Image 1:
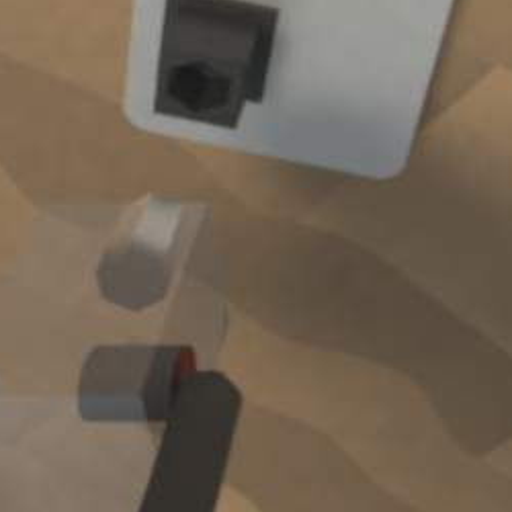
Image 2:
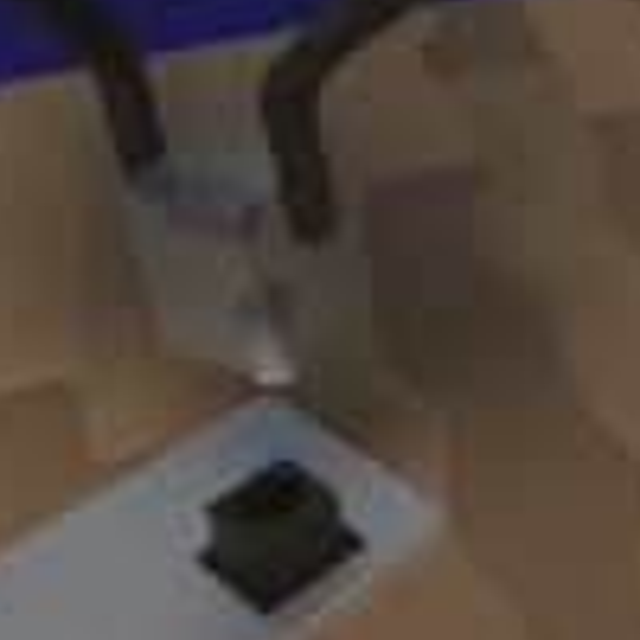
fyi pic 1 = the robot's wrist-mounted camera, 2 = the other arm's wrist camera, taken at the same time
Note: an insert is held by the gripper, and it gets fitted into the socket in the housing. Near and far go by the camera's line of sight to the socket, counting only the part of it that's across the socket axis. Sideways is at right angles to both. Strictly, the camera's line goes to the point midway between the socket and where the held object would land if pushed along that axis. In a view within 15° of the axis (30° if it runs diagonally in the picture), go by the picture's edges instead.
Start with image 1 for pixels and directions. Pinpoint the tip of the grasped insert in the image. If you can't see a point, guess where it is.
(157, 217)
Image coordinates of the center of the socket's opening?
(198, 88)
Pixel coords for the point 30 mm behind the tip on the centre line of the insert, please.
(66, 445)
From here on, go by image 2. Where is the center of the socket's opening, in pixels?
(270, 497)
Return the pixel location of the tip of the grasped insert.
(281, 366)
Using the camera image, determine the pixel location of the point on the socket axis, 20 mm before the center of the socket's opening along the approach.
(245, 374)
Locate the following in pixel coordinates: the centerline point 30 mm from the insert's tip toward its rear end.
(232, 171)
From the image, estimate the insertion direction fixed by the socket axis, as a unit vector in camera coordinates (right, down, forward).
[0.08, 0.90, 0.42]
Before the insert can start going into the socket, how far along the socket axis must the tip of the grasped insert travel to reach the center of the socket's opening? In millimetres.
17.8 mm
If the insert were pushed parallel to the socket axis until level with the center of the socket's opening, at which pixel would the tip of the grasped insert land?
(301, 474)
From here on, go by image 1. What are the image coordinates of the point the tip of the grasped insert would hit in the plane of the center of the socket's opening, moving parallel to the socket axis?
(197, 118)
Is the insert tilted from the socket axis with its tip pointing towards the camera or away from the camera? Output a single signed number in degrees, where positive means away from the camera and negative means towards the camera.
3
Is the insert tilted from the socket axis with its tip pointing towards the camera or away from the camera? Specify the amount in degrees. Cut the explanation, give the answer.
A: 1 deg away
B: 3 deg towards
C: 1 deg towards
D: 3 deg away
D
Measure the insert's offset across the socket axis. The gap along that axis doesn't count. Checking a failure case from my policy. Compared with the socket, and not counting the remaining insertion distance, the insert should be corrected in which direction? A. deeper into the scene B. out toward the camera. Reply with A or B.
B
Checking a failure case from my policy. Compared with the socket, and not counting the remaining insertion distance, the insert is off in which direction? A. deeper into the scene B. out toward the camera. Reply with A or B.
A
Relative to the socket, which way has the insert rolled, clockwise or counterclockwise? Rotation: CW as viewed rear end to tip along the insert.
Counterclockwise
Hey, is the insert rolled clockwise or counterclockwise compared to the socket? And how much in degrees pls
Counterclockwise, 15 deg
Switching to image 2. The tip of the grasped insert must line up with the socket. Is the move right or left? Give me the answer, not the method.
Left
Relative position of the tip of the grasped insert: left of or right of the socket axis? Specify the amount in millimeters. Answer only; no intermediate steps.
Right, 4.5 mm
